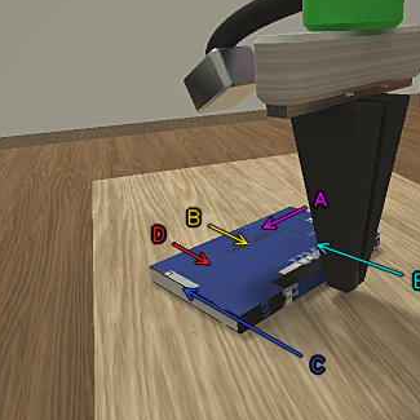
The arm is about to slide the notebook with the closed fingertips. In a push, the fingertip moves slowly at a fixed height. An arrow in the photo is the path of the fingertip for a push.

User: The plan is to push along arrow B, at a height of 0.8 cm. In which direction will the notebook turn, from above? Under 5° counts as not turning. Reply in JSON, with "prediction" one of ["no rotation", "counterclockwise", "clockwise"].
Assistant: {"prediction": "no rotation"}
